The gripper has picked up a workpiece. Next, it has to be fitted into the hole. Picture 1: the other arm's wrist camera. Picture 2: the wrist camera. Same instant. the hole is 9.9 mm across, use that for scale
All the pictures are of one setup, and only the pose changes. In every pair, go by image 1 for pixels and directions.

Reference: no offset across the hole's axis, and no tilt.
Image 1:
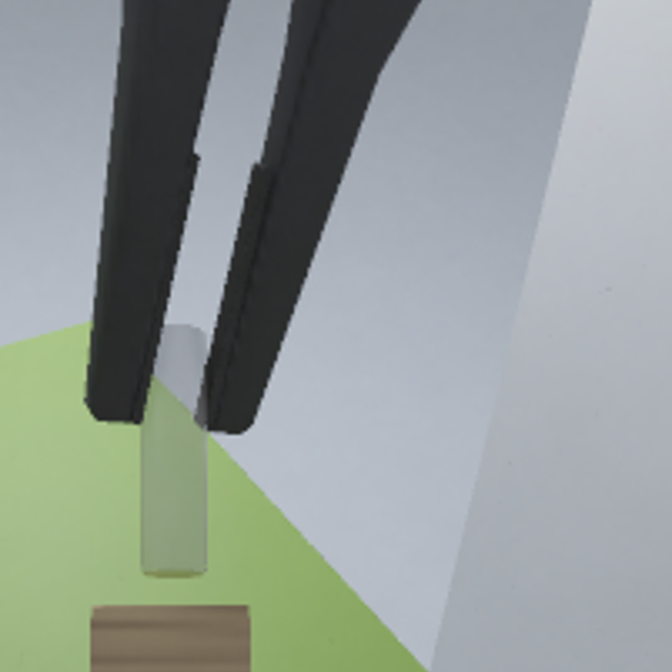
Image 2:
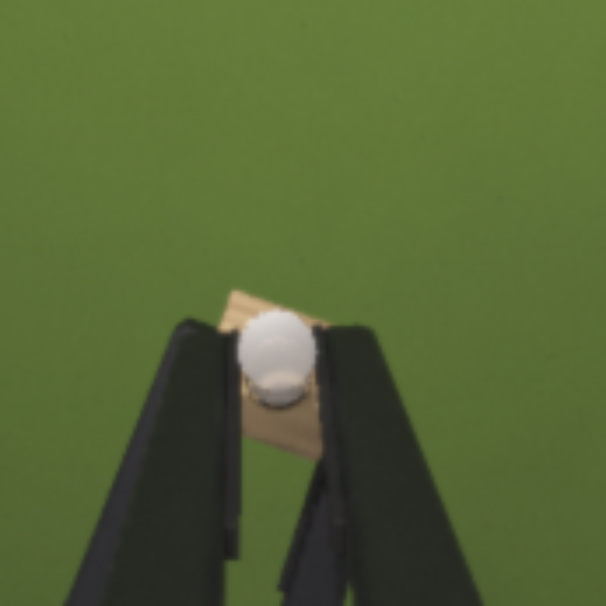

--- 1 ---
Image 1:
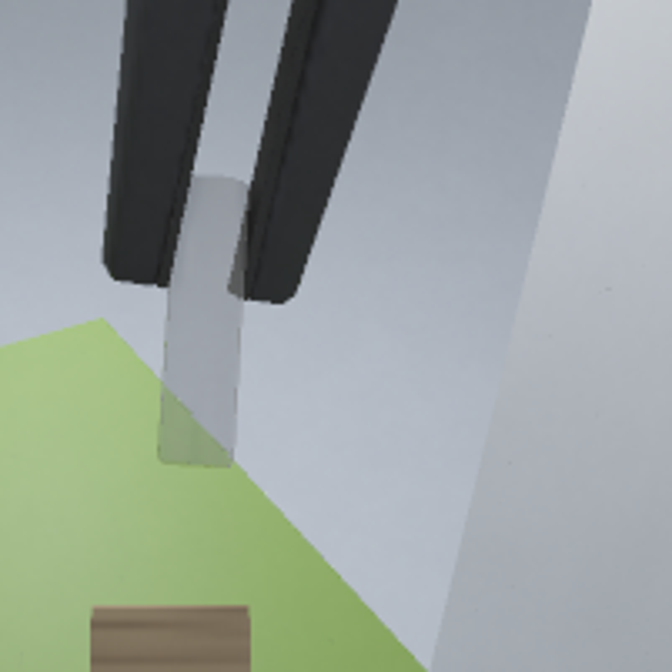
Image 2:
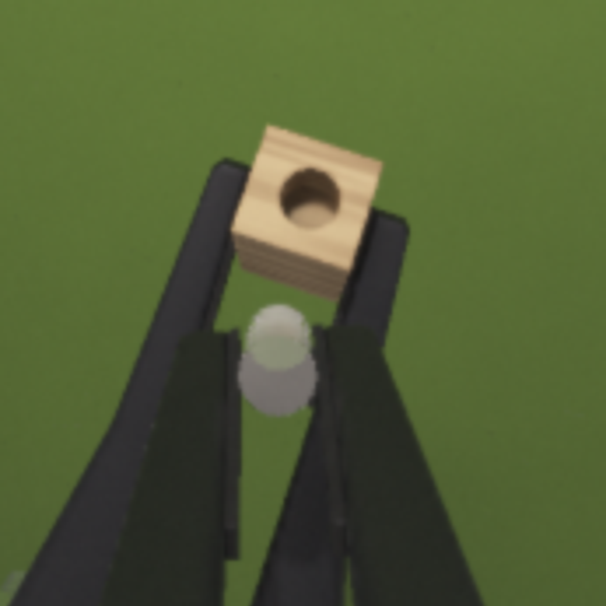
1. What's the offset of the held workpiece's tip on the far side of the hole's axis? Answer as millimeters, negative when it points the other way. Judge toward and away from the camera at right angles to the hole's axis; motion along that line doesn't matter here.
-23.2

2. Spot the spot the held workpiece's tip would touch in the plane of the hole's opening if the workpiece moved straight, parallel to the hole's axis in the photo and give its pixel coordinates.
(196, 590)

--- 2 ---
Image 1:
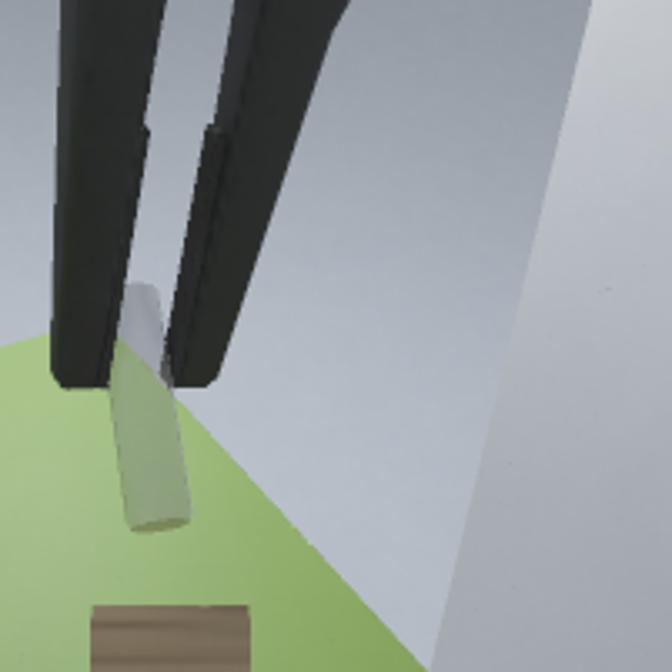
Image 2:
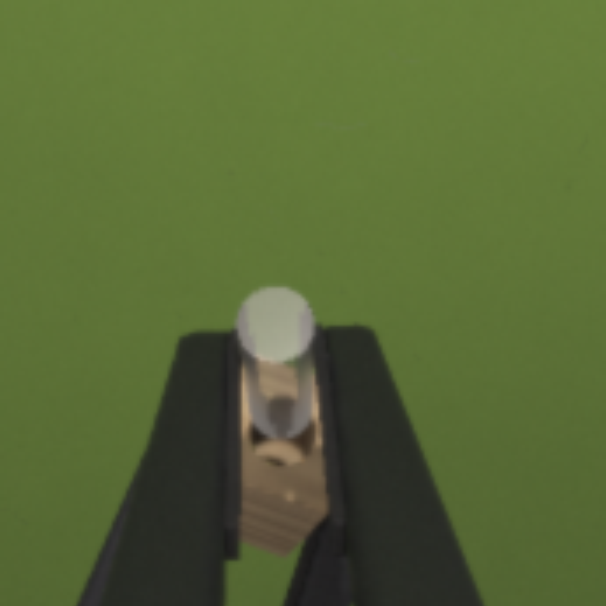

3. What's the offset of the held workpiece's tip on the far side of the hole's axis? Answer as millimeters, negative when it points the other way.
+0.1

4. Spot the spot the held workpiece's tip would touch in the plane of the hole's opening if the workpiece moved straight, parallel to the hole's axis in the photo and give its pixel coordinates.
(160, 611)

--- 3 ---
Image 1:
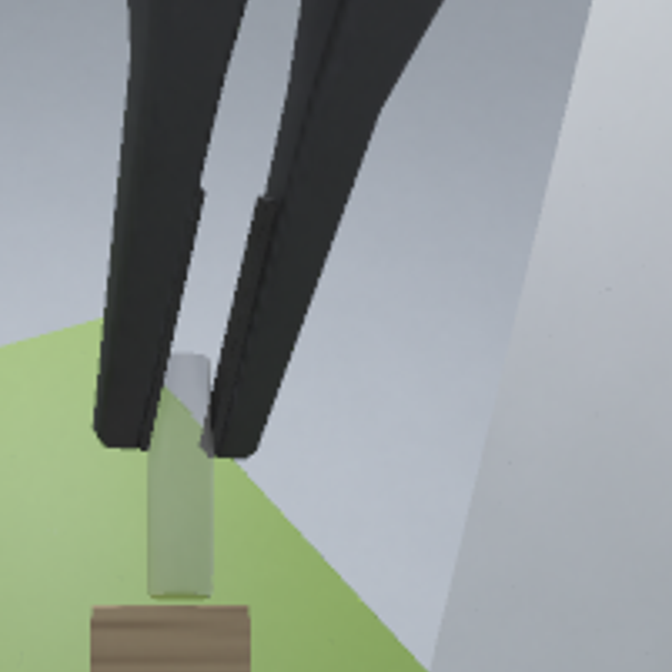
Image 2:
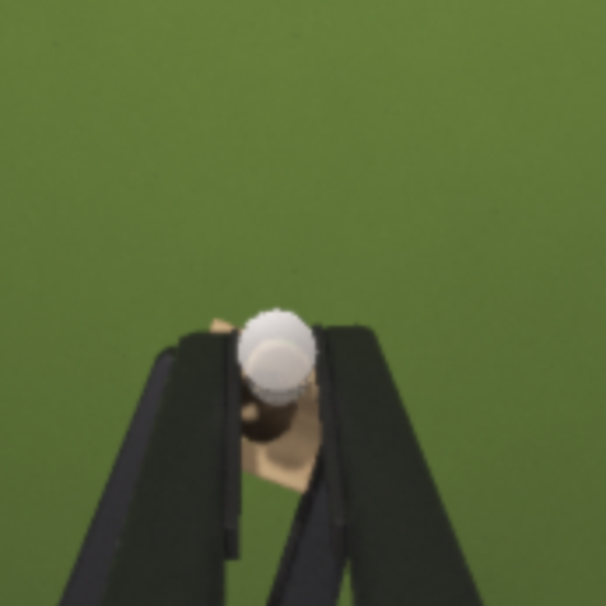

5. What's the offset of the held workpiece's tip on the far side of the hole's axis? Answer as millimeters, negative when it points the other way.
+5.2

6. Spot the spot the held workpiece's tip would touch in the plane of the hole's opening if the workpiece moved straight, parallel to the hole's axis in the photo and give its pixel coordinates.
(180, 615)

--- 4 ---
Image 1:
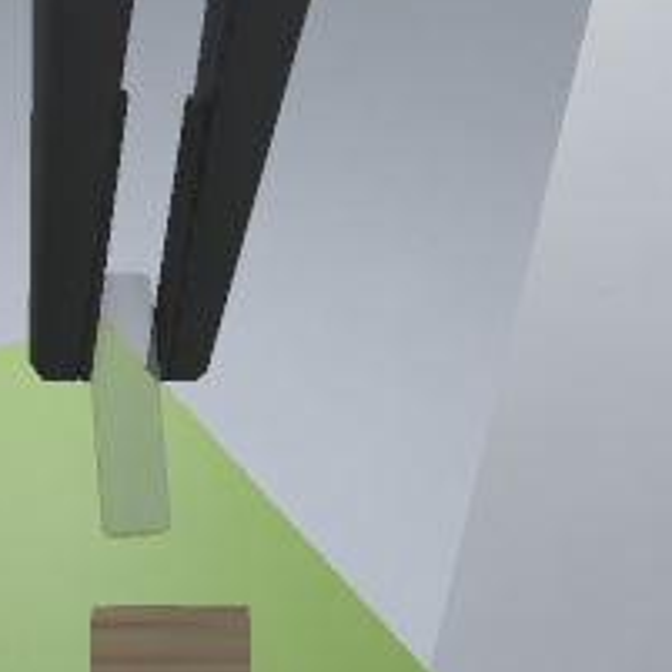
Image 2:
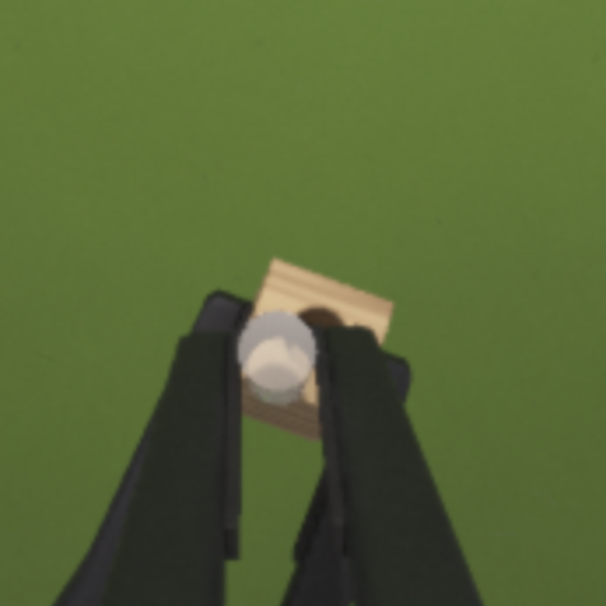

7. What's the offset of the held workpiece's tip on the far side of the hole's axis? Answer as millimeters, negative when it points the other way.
-7.8

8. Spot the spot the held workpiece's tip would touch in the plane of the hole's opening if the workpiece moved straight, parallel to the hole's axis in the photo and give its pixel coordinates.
(136, 605)

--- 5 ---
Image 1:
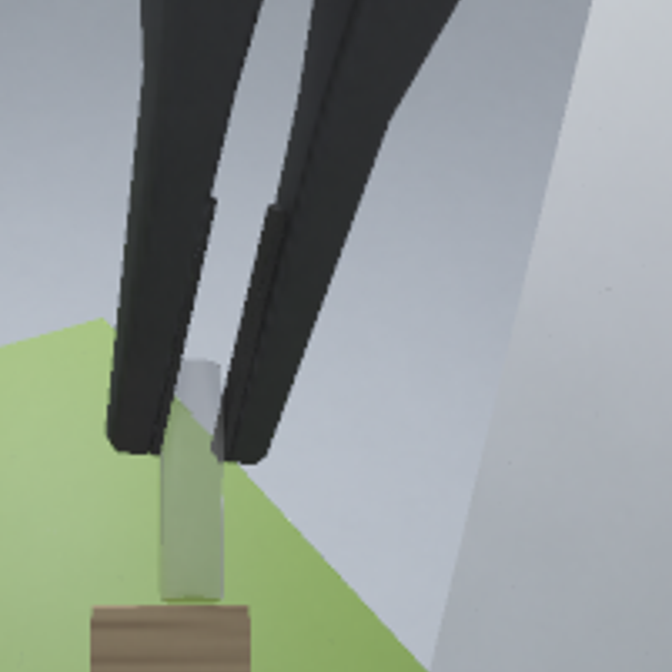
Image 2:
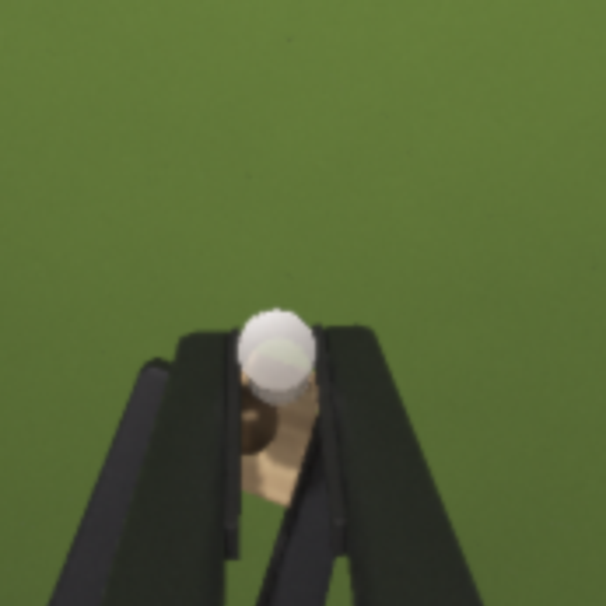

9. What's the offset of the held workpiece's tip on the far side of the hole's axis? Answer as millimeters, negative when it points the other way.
+7.7

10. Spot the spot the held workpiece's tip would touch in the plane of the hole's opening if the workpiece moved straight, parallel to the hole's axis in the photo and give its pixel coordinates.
(192, 617)
